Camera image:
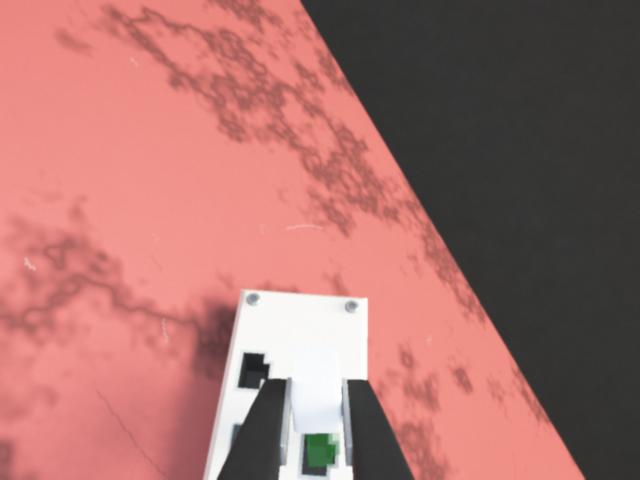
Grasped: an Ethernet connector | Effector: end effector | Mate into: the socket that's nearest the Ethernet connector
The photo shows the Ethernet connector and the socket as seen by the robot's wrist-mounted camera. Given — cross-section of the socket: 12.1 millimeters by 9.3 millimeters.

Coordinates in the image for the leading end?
(321, 448)
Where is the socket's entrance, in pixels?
(315, 453)
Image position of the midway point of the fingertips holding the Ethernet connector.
(316, 386)
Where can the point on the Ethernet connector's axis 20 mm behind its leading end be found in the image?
(317, 398)
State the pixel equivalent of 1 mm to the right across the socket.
3.5
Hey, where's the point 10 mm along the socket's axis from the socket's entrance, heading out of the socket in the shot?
(316, 442)
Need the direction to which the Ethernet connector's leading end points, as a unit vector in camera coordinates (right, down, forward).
[0.05, 0.87, 0.50]
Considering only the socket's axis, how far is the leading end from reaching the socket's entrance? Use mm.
Can't tell exactly when looking along the axis: roughly 2 to 18 mm. A side view would settle it.
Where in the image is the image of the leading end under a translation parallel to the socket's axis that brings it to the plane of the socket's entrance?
(320, 452)
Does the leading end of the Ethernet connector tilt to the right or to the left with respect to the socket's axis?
Right
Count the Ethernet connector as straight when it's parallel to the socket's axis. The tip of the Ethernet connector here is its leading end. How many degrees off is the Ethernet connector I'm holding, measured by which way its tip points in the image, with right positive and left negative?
5°
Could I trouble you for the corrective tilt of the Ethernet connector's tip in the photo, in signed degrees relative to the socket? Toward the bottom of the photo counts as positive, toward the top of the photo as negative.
-21°
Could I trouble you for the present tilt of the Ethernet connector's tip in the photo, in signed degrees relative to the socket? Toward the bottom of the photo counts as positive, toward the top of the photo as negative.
+21°
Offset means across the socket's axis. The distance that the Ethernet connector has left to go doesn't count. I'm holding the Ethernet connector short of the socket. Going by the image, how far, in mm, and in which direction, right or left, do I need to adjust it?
1 mm, left
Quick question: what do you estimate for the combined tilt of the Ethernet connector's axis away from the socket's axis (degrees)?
22°
